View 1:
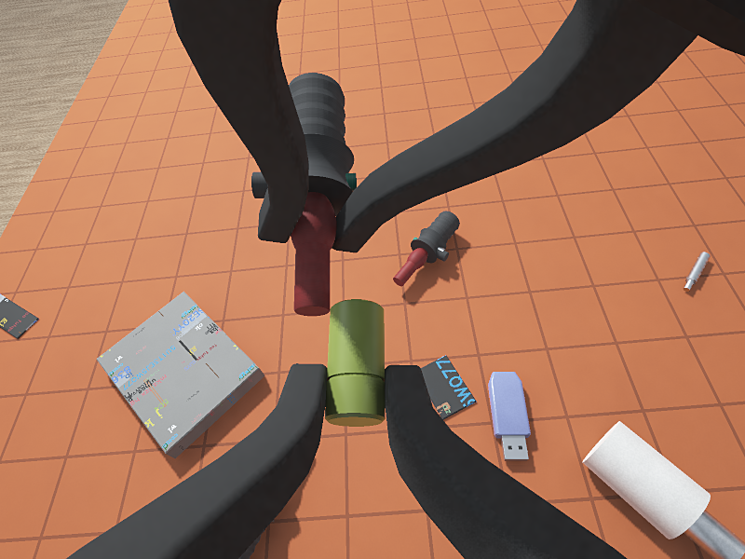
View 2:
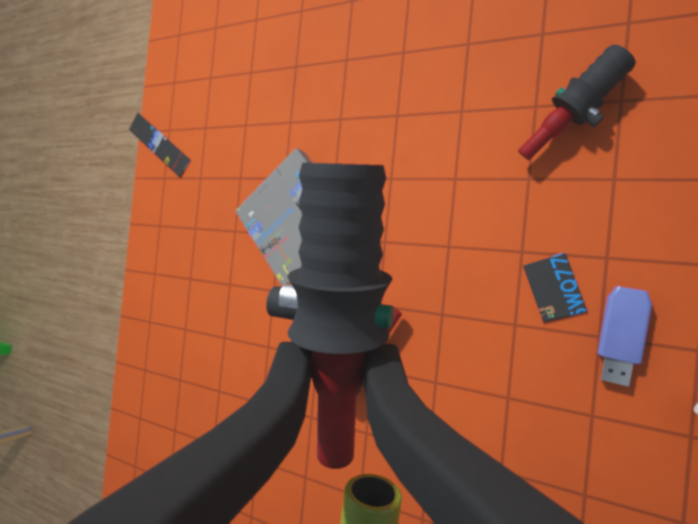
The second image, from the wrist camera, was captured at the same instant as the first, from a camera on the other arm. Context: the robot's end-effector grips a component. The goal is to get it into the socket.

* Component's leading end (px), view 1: (312,311)
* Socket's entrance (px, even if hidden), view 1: (357,309)
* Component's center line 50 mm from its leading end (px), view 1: (314,134)
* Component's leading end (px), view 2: (335,456)
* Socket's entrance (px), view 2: (373,490)
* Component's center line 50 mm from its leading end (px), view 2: (341,236)
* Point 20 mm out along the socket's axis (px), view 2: (384,399)
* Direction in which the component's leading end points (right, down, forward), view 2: [-0.03, 0.98, 0.22]
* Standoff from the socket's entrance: 2 mm
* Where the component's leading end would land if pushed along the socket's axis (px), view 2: (334,462)
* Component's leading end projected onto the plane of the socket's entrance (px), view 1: (311,317)
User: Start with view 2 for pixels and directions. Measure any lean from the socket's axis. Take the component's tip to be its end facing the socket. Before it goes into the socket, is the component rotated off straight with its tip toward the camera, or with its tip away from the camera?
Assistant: It's rotated with its tip away from the camera.
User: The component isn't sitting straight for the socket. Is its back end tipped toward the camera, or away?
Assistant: Toward
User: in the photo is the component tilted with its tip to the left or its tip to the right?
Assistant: right
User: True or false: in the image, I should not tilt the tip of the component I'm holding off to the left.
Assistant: False
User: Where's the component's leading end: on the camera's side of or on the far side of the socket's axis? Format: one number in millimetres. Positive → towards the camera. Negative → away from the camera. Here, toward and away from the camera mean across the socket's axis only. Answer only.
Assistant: -7
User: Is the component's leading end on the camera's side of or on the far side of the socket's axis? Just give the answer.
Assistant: Far side
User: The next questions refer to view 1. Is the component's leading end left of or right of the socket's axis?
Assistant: Left
